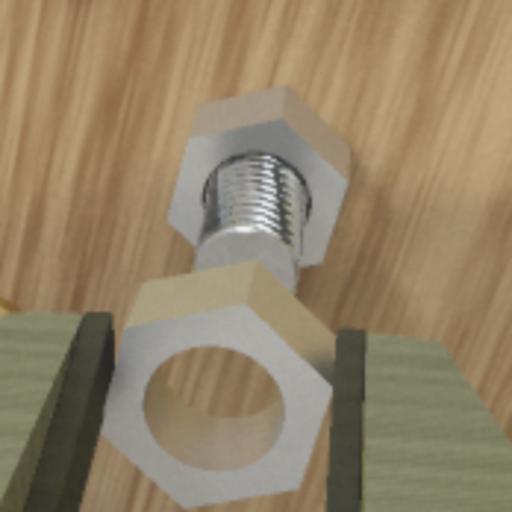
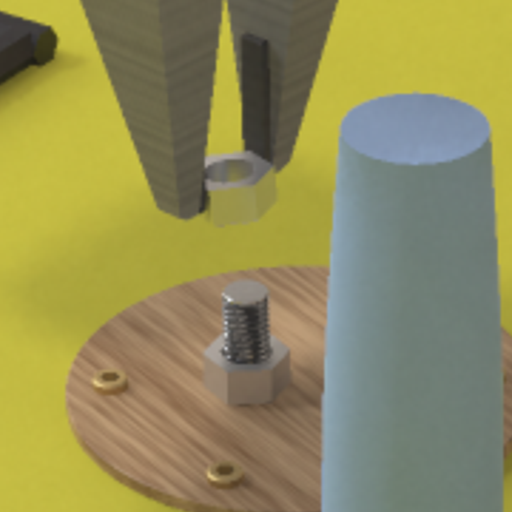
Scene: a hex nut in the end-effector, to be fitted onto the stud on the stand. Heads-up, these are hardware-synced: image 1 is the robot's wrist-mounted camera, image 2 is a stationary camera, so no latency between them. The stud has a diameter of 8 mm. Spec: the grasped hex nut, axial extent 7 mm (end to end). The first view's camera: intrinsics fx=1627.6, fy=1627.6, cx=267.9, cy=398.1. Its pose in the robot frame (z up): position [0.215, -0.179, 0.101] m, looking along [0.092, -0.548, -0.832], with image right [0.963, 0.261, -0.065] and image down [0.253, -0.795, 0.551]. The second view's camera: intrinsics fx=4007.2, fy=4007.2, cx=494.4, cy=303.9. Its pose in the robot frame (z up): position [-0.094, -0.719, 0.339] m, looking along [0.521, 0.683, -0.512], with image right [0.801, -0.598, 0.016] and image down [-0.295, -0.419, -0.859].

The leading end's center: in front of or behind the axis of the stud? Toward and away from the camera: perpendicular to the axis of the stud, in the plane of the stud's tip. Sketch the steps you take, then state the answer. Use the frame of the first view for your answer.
The first view: leading end at (226, 359), stud at (244, 275)
The second view: leading end at (233, 207), stud at (245, 290)
Let g be the gap along the axis, d the offset away from the first view's camera, and s the offset to the right in the first view
s ≈ -0.3 mm
In the first view it looks 5.5 mm out along the axis: 0.49 g + 0.87 d = 5.5
In the second view it looks 13.8 mm out along the axis: 0.86 g - 0.39 d + 0.33 s = 13.8
Solving: g = 15.2 mm, d = -2.2 mm
So: In front
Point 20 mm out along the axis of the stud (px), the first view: (220, 432)
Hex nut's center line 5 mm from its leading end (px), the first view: (217, 395)
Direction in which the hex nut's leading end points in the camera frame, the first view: [0.09, -0.47, 0.88]
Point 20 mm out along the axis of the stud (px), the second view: (243, 186)
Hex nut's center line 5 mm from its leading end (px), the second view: (230, 180)
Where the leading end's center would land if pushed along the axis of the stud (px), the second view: (235, 286)
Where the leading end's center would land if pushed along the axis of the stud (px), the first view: (245, 246)
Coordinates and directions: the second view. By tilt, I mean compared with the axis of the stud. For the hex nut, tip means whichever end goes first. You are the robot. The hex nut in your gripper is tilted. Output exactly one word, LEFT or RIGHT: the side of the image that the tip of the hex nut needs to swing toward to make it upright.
LEFT
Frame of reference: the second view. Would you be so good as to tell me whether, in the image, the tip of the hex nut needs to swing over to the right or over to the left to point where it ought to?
It needs to swing 5° over to the left.
